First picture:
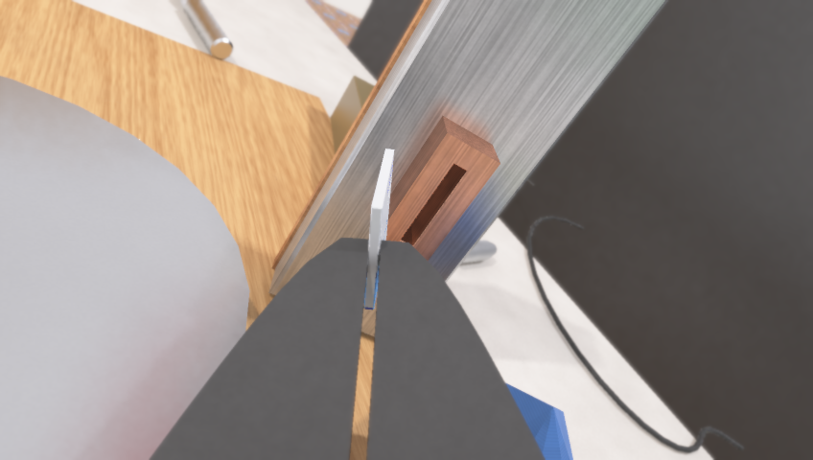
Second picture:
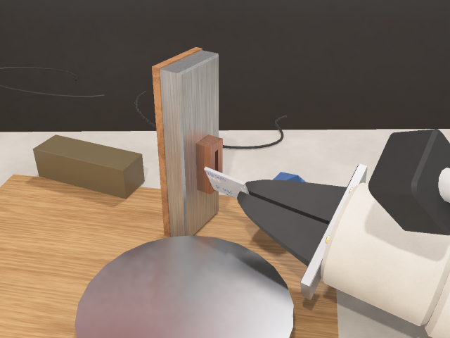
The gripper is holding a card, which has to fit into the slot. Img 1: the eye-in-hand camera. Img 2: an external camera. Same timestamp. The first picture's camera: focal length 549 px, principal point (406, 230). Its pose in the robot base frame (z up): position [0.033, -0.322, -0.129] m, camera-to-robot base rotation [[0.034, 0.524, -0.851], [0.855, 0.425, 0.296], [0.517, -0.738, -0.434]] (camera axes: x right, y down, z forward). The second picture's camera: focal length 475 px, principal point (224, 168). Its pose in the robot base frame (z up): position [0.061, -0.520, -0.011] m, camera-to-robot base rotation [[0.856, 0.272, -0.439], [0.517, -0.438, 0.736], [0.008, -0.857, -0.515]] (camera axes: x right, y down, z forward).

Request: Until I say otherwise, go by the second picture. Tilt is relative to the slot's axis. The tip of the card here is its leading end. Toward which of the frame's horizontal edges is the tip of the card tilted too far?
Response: Toward the top edge
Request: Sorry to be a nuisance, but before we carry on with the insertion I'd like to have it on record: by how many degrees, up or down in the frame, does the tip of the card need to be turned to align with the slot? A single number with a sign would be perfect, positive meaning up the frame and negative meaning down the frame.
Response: -3.3°
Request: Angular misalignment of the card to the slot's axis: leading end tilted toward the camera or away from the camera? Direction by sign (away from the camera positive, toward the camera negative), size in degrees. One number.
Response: 4.9
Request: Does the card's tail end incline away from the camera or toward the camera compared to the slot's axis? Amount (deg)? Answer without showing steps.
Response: 4.9° toward
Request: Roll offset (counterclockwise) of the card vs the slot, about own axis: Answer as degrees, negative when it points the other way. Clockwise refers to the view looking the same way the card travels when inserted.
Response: 25.7
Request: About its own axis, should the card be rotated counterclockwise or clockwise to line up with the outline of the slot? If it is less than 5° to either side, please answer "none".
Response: Clockwise
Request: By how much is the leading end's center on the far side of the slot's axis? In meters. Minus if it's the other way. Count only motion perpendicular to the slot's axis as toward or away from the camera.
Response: -0.0095
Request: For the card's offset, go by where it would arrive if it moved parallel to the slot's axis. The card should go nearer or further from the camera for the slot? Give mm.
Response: Further, 9.5 mm.
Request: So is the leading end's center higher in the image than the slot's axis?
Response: No
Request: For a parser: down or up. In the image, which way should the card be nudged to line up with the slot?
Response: up
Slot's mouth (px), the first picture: (432, 207)
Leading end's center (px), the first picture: (386, 194)
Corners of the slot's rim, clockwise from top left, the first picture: (454, 164), (466, 171), (413, 246), (400, 240)
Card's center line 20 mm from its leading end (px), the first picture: (378, 232)
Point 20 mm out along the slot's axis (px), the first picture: (439, 250)
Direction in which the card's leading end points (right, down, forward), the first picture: [0.05, -0.47, 0.88]
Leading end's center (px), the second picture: (209, 178)
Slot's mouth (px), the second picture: (216, 166)
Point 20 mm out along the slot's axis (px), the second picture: (241, 174)
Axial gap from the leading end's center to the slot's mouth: 0.0024 m
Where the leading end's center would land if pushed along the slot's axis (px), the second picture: (206, 177)
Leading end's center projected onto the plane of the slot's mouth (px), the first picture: (386, 189)
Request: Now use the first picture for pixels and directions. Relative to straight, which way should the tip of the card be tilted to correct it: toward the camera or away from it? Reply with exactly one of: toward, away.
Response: toward
